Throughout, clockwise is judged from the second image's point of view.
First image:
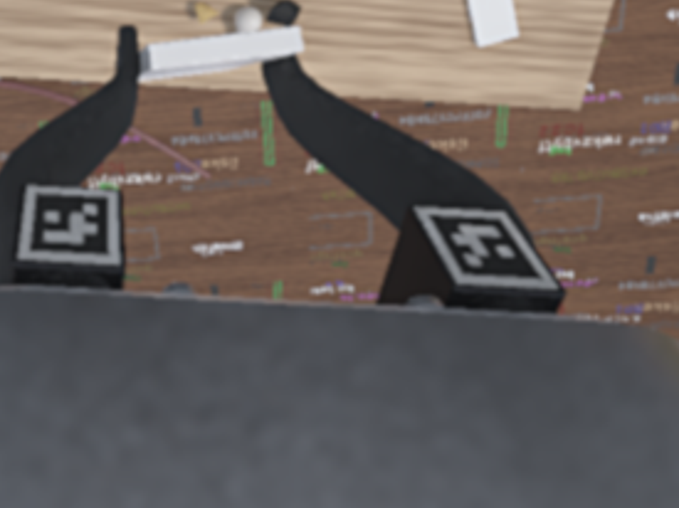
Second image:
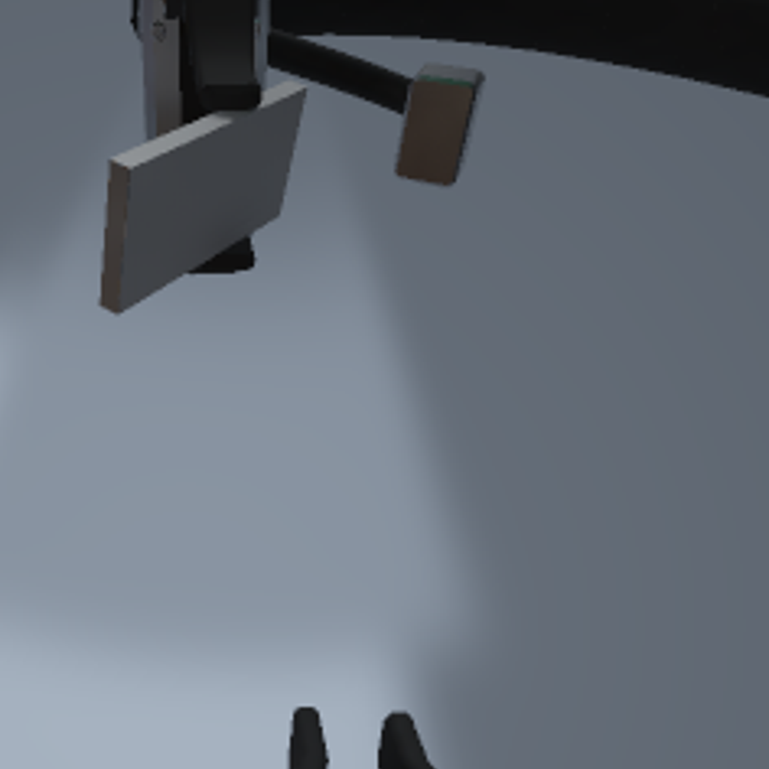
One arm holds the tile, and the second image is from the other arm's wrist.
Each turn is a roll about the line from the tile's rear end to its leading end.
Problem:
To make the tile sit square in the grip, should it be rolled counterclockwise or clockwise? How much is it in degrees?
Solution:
10 deg counterclockwise

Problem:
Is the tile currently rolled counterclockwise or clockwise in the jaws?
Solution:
Clockwise
